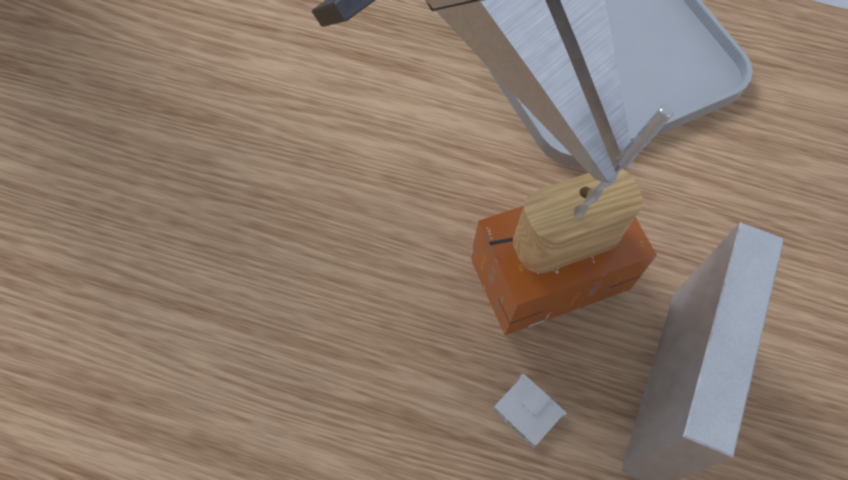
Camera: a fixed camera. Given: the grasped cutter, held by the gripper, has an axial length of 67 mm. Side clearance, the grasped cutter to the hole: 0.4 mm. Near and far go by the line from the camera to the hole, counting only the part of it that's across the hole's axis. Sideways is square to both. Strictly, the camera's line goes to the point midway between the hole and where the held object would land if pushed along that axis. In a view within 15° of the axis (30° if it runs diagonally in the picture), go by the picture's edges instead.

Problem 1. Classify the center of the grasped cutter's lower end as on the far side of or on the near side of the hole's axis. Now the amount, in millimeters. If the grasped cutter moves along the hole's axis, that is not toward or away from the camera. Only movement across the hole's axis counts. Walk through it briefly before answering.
Leading end at (576, 214), hole at (586, 192)
Gap along the axis ≈ 1.0 mm
Pushed straight in, it lands at (575, 215)
Its miss has a component of 25.0 px to the near side
Scale that way ≈ 2.17 px/mm
Offset = 25.0 / 2.17 = 11.5 mm
So: 11.5 mm to the near side
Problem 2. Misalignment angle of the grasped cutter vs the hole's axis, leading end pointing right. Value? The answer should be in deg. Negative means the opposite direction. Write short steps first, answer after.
Leading end at (576, 214)
50 mm back along its center line: (640, 140)
If it were straight, that would be at (609, 144)
The difference has a component of 26.5 px right
At about 3.05 px/mm, that's 26.5 / 3.05 = 8.7 mm
Its upper end leans asin(8.7 / 50) = 10° that way, so its leading end points left
So: -10
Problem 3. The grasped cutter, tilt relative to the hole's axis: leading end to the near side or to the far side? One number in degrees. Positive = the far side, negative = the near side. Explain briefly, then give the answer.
If it were straight, the grasped cutter would be seen about 31° from end-on
It's seen about 40° from end-on
Its upper end leans 40 - 31 = 9° to the far side, so its leading end points to the near side
So: -9
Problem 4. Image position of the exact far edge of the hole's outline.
(588, 187)
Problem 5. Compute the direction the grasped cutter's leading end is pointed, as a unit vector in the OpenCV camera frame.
[-0.26, 0.46, 0.85]
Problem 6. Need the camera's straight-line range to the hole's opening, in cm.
30.5 cm
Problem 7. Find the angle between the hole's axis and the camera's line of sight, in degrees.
32
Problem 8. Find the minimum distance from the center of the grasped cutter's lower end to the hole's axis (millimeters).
11.5
